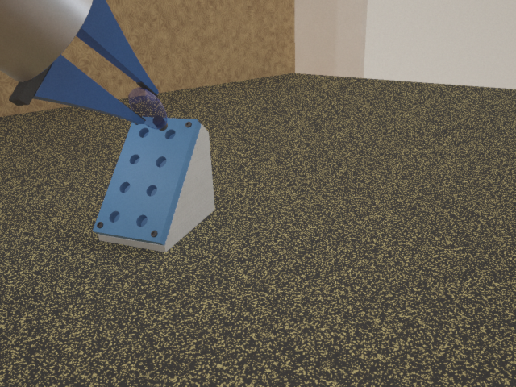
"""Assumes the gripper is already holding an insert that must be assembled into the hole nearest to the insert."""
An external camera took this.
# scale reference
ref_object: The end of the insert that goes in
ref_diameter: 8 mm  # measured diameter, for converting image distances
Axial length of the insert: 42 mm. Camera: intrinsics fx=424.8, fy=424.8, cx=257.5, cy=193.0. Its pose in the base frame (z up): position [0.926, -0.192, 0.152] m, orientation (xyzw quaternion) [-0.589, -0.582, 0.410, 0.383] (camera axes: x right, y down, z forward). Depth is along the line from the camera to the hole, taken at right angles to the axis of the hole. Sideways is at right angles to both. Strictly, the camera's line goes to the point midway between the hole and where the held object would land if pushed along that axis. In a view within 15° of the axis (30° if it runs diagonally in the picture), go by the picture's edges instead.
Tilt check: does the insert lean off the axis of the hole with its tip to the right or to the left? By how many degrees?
2 degrees left
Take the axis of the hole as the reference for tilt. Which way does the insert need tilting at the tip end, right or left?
Right
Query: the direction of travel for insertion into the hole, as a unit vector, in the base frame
[-0.68, 0.26, -0.68]
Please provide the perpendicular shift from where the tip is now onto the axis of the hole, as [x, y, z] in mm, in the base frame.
[-0.2, -0.5, 0.1]
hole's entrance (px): (170, 134)
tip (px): (163, 126)
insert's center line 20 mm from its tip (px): (151, 112)
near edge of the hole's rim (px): (173, 137)
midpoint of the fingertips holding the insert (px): (149, 108)
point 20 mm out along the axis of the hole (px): (157, 121)
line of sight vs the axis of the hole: 42 degrees
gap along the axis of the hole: 12.3 mm
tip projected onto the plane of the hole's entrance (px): (170, 134)
